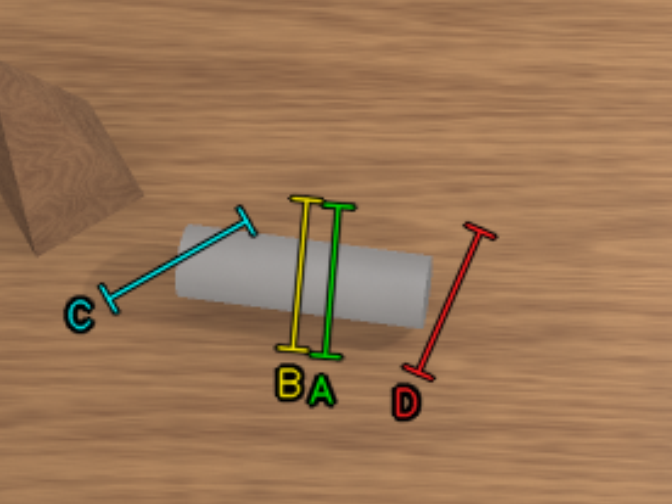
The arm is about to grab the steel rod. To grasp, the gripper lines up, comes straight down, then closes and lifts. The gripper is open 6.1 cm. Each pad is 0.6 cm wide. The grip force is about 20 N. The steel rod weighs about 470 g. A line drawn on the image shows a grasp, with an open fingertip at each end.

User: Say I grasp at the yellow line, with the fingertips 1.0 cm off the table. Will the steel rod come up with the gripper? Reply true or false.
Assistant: true
